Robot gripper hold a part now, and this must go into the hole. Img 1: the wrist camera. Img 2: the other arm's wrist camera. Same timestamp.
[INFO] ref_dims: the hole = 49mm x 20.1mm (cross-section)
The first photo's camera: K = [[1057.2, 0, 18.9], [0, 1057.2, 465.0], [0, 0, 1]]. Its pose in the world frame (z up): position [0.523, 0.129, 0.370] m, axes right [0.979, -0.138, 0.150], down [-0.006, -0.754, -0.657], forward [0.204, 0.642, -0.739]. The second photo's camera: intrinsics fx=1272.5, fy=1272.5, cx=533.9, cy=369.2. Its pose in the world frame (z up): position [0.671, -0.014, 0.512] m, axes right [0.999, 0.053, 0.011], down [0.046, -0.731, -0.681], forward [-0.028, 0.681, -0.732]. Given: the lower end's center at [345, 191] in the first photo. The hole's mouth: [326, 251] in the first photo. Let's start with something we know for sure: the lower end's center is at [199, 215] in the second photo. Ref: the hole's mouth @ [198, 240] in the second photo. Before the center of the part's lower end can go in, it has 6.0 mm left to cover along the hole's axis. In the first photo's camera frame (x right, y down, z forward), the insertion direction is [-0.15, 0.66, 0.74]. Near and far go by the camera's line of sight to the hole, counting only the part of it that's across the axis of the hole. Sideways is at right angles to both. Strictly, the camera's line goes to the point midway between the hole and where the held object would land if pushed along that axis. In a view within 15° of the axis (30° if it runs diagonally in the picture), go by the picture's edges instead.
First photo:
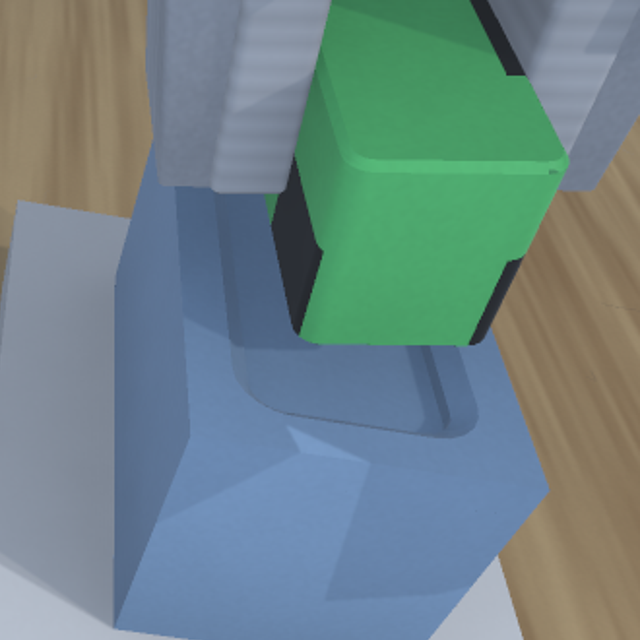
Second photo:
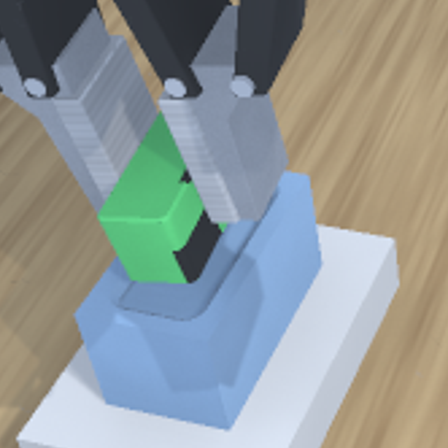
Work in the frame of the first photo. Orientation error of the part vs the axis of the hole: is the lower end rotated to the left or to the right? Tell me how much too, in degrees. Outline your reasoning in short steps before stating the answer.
Lower end at [345, 191]
20 mm back along its center line: [400, 9]
If it were straight, that would be at [428, 6]
The difference has a component of 24.4 px to the left
At about 11.16 px/mm, that's 24.4 / 11.16 = 2.2 mm
Its top leans asin(2.2 / 20) = 6° that way, so its lower end points to the right
So: 6° right
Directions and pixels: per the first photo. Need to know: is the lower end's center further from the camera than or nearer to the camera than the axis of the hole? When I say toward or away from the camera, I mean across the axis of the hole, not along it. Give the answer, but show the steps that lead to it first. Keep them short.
The first photo: lower end at [345, 191], hole at [326, 251]
The second photo: lower end at [199, 215], hole at [198, 240]
Let g be the gap along the axis, d the offset away from the first photo's camera, and s the offset to the right in the first photo
s ≈ -0.7 mm
In the first photo it looks 6.4 mm out along the axis: 0.85 g + 0.53 d = 6.4
In the second photo it looks 1.6 mm across the axis (right is positive): 0.81 d + 0.58 s = 1.6
Solving: g = 6.0 mm, d = 2.5 mm
So: Further
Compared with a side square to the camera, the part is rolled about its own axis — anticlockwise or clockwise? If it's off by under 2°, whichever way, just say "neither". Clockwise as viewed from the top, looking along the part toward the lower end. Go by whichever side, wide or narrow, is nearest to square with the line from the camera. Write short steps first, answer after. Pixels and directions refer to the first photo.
Across its lower end, its midline runs from [267, 190] to [424, 192]
Square to the camera, that would run from [268, 174] to [425, 209]
So it's rolled about 20° anticlockwise
So: Anticlockwise
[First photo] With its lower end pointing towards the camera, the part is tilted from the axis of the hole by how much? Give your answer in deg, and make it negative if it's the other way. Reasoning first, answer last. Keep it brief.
If it were straight, the part would be seen about 61° from end-on
It's seen about 55° from end-on
Its top leans 61 - 55 = 6° nearer to the camera, so its lower end points further from the camera
So: -6
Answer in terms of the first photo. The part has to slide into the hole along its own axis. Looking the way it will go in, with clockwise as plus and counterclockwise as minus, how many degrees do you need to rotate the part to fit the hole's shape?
+3°
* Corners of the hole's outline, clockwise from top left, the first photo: [221, 118], [378, 145], [464, 427], [256, 395]
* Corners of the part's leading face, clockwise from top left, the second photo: [201, 153], [261, 154], [196, 283], [131, 280]
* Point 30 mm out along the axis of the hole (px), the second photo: [174, 140]
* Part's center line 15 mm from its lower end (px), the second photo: [177, 167]
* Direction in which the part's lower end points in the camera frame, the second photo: [0.14, 0.65, 0.74]
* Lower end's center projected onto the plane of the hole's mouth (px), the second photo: [203, 234]
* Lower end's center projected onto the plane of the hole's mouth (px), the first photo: [325, 238]
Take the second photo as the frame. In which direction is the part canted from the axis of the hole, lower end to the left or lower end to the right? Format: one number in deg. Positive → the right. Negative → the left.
9
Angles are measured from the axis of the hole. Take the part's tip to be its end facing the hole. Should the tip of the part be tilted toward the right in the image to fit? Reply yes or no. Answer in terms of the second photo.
no
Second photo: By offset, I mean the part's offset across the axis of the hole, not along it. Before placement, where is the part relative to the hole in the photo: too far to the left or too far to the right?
It's too far to the right.
